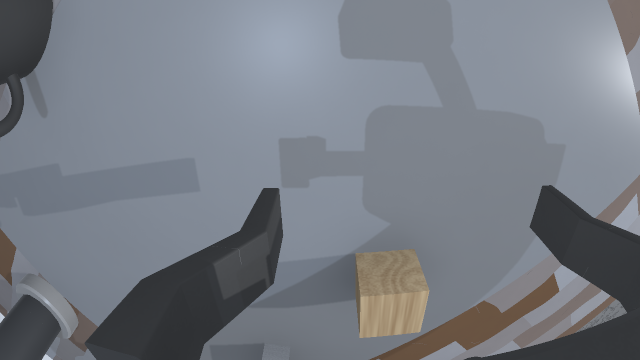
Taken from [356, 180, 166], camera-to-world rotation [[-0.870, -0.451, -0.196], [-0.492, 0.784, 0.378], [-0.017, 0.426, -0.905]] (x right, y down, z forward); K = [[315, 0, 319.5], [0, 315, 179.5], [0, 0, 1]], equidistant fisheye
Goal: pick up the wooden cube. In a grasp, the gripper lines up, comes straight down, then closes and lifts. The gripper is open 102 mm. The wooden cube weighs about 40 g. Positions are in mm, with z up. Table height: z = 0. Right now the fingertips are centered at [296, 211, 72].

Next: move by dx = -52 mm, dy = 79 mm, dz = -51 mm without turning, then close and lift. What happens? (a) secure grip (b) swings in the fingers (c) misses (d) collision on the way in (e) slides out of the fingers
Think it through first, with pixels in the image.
Open fingertips: [310, 295] and [459, 288]
Their height above the table: 20 mm
Way in: clear.
The fingers overlap it by 20 mm from their tips.
Width at the pads: 41 mm
Once gripped, the pads press on it head-on.
Weight: about 40 g
Center of mass: [388, 293], 0 mm horizontally from the middle of where it's gripped
The pads can hold that.
Answer: a

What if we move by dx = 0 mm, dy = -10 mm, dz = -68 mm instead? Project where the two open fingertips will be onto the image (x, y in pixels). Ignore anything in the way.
[305, 132] and [482, 135]

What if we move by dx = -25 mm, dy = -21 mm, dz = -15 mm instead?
[368, 181] and [570, 179]

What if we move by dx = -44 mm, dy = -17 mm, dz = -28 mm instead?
[394, 194] and [567, 190]

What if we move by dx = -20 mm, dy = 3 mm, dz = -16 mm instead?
[324, 219] and [534, 212]
